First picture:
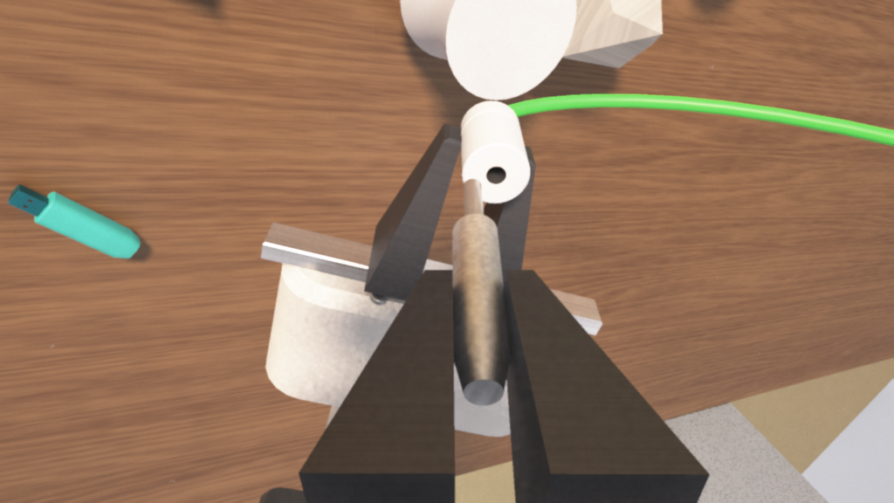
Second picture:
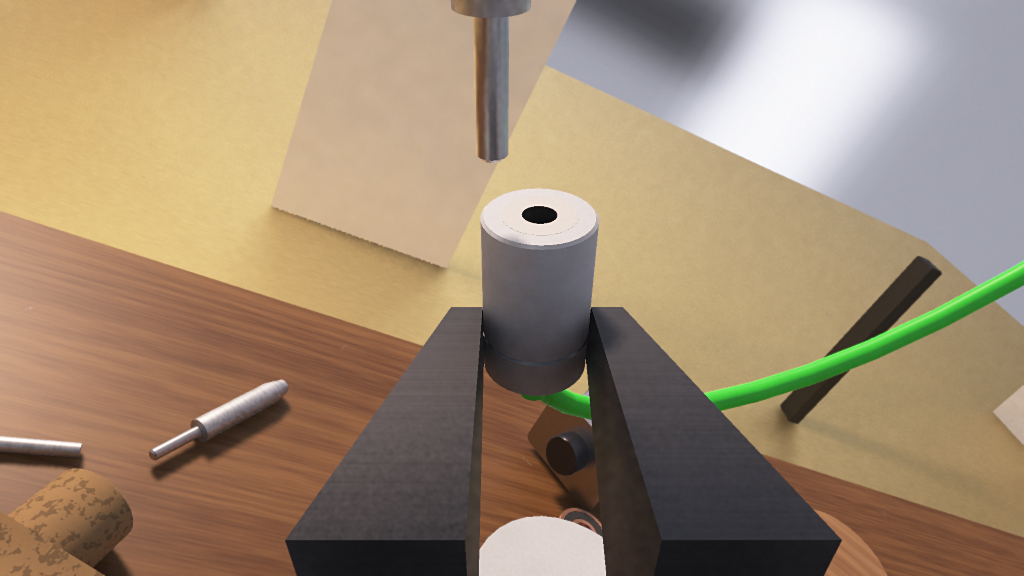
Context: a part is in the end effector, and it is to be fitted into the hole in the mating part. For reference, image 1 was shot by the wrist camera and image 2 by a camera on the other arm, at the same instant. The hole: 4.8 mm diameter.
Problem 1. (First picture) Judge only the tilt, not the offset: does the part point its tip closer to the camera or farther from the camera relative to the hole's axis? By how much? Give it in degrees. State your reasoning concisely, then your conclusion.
If it were straight, the part would be seen about 29° from end-on
It's seen about 31° from end-on
Its rear end leans 31 - 29 = 2° farther from the camera, so its tip points closer to the camera
Answer: closer, 2 degrees
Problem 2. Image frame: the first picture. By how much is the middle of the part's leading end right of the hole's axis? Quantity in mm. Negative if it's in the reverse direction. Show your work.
Tip at [472, 185], hole at [496, 175]
Gap along the axis ≈ 8.1 mm
Pushed straight in, it lands at [471, 167]
Its miss has a component of 24.1 px left
Scale that way ≈ 4.35 px/mm
Offset = 24.1 / 4.35 = 5.5 mm
Answer: -5.5
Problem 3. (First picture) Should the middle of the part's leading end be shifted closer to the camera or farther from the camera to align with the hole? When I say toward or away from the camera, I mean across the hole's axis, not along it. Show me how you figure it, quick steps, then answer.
The first picture: tip at [472, 185], hole at [496, 175]
The second picture: tip at [492, 157], hole at [539, 215]
Let g be the gap along the axis, d the offset away from the first picture's camera, and s the offset to the right in the first picture
s ≈ -5.5 mm
In the first picture it looks 1.3 mm out along the axis: 0.48 g + 0.88 d + 0.04 s = 1.3
In the second picture it looks 6.9 mm out along the axis: 0.87 g - 0.44 d + 0.23 s = 6.9
Solving: g = 8.0 mm, d = -2.7 mm
Answer: farther
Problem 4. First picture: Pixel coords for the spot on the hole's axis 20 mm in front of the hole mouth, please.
[502, 222]
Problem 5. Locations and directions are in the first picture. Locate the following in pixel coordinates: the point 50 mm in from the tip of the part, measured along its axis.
[481, 356]
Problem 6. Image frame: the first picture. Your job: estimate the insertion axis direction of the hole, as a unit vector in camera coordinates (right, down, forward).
[0.01, -0.58, 0.81]
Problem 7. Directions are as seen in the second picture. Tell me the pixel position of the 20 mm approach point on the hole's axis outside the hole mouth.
[545, 62]
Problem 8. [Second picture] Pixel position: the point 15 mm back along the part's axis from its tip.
[491, 34]
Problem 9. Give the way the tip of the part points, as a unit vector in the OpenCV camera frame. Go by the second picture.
[0.00, 0.80, 0.60]
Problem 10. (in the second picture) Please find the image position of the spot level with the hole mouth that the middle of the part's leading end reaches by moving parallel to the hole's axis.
[493, 214]
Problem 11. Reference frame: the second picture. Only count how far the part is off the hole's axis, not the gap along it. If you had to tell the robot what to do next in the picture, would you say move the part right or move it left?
I'd say move it right.
